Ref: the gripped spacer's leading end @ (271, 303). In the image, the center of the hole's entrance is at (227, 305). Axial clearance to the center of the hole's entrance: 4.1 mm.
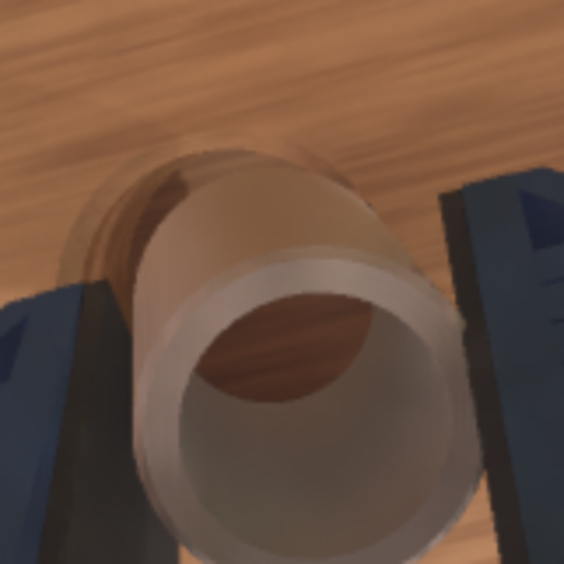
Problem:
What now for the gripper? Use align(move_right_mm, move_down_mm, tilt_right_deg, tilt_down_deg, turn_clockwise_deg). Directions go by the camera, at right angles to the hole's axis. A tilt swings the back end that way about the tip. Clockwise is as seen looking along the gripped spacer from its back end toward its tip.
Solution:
align(-3.3, 0.7, -12, -5, 0)

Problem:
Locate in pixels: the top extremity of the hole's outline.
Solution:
(226, 150)

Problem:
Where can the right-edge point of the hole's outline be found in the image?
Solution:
(382, 307)

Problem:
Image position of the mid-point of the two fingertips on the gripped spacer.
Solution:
(306, 336)

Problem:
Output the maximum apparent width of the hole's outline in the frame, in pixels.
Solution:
310

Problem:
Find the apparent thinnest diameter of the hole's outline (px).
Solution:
302

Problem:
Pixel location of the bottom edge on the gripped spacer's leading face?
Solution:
(271, 435)

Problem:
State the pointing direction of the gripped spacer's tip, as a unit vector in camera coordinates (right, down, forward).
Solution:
[-0.12, -0.15, 0.98]

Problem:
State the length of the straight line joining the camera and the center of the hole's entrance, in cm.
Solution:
10.5 cm

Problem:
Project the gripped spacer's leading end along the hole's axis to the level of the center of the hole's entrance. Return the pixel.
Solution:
(280, 294)
